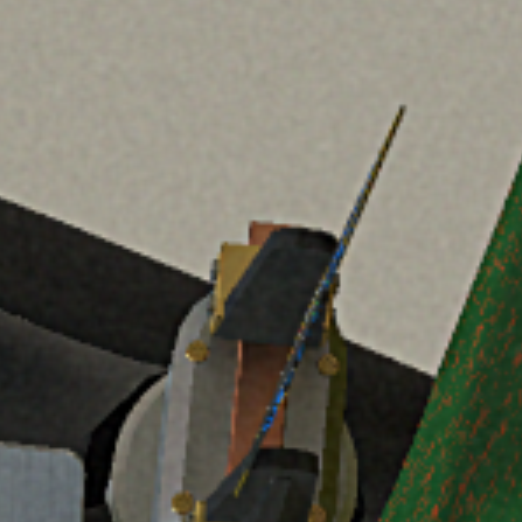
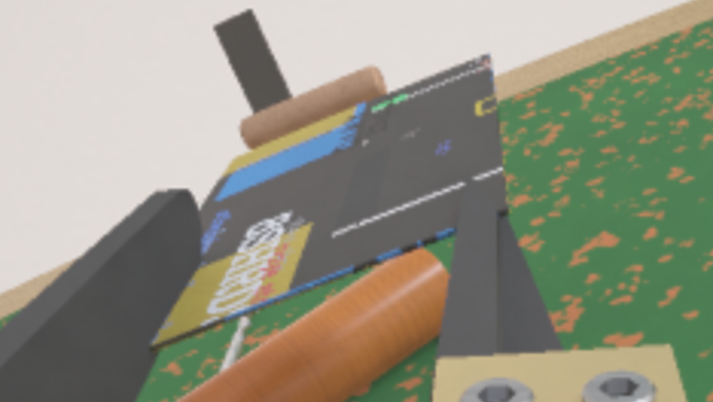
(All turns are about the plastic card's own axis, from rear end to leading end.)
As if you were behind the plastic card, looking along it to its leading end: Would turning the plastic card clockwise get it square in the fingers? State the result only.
Yes

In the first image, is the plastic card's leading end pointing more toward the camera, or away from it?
Toward

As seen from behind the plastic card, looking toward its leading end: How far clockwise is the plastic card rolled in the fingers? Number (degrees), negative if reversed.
-17
